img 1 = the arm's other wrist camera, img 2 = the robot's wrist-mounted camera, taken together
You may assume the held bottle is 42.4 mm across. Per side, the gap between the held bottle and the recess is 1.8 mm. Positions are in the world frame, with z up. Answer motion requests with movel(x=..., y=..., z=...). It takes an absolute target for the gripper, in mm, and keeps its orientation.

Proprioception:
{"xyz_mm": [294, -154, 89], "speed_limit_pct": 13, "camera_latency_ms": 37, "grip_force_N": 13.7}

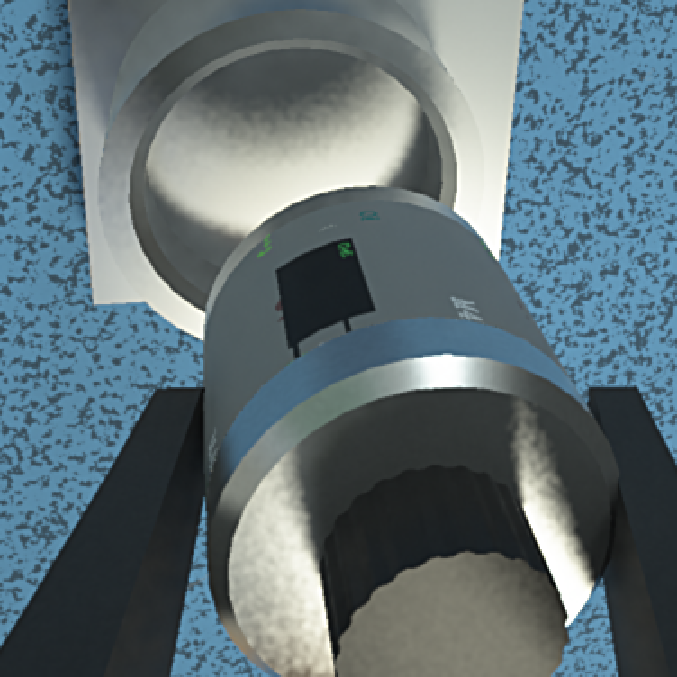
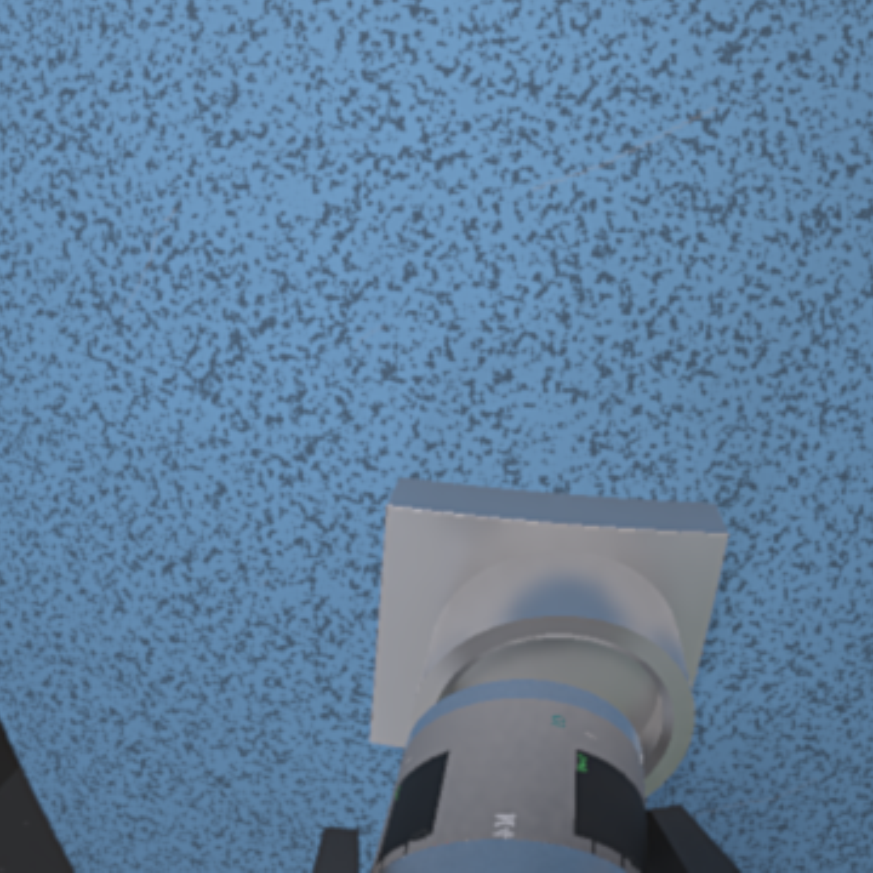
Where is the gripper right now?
[294, -154, 89]

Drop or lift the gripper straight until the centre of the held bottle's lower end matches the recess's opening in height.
movel(x=294, y=-154, z=68)

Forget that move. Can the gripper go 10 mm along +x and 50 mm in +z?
movel(x=304, y=-154, z=139)

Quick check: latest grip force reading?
13.7 N
